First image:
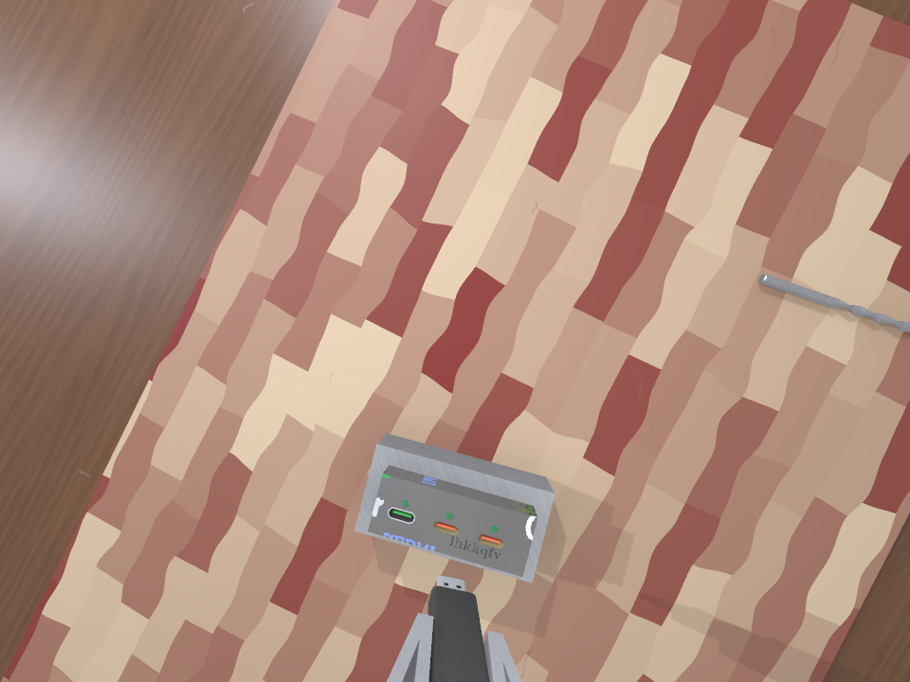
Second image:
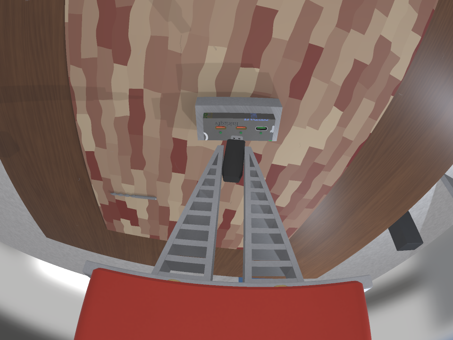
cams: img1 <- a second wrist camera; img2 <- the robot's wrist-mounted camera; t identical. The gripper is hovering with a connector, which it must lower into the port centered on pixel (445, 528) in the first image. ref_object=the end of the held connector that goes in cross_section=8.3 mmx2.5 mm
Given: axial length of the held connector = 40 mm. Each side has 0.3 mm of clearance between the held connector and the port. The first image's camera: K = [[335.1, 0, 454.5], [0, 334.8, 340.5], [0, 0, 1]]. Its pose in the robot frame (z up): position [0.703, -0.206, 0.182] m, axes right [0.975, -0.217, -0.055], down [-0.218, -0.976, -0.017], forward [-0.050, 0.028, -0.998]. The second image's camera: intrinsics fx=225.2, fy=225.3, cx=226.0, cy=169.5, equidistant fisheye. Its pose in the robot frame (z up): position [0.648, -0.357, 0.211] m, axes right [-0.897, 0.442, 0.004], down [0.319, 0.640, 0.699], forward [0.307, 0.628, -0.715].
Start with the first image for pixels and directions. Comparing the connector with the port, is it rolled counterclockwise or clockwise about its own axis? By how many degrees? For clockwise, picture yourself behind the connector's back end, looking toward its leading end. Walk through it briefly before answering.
Across its leading end, its midline runs from (437, 578) to (464, 584)
Matched to the port, that would run from (437, 578) to (464, 584)
So it's rolled about 0°
Final answer: 0°
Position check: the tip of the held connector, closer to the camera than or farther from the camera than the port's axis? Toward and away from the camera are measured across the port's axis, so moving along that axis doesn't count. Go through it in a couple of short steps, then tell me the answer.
The first image: leading end at (450, 581), port at (445, 528)
The second image: leading end at (236, 137), port at (241, 128)
Let g be the gap along the axis, d the offset away from the first image's camera, and s the offset to the right in the first image
s ≈ 3.6 mm
In the first image it looks 13.0 mm out along the axis: 0.48 g + 0.88 d - 0.03 s = 13.0
In the second image it looks 6.0 mm out along the axis: 0.56 g - 0.83 d = 6.0
Solving: g = 18.1 mm, d = 5.0 mm
Final answer: Farther
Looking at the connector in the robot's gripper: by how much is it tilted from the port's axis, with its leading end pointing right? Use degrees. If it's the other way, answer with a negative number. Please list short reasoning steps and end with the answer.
Leading end at (450, 581)
20 mm back along its center line: (455, 644)
If it were straight, that would be at (445, 642)
The difference has a component of 10.2 px right
At about 4.39 px/mm, that's 10.2 / 4.39 = 2.3 mm
Its back end leans asin(2.3 / 20) = 7° that way, so its leading end points left
Final answer: -7
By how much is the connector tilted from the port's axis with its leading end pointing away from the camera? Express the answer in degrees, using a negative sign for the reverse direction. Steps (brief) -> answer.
If it were straight, the connector would be seen about 35° from end-on
It's seen about 36° from end-on
Its back end leans 36 - 35 = 1° farther from the camera, so its leading end points closer to the camera
Final answer: -1
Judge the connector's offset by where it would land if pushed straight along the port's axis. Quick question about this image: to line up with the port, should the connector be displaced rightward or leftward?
It should be displaced leftward.
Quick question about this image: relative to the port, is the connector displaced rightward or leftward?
It's displaced rightward.
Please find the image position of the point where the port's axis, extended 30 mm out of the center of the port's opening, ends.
(436, 592)
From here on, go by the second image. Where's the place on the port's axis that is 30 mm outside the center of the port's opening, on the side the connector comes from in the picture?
(243, 152)
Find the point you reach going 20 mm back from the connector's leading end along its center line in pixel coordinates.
(234, 155)
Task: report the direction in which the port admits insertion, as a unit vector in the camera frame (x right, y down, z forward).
[0.00, -0.70, 0.72]
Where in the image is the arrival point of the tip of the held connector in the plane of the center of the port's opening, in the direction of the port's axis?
(235, 123)
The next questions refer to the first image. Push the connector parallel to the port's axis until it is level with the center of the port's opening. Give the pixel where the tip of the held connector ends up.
(454, 544)
